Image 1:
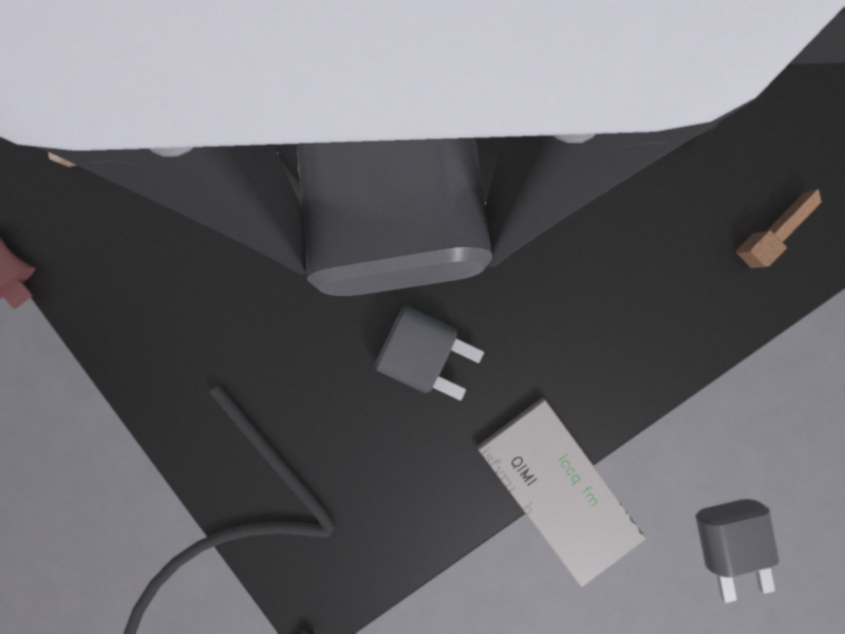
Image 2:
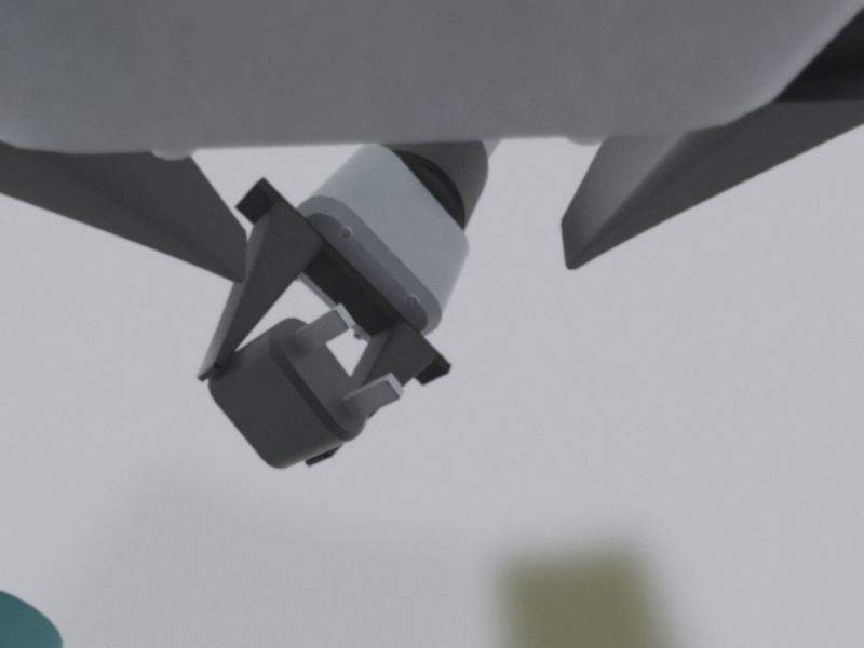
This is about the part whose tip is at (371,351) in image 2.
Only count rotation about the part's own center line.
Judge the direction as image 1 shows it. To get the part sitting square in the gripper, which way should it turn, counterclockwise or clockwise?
clockwise
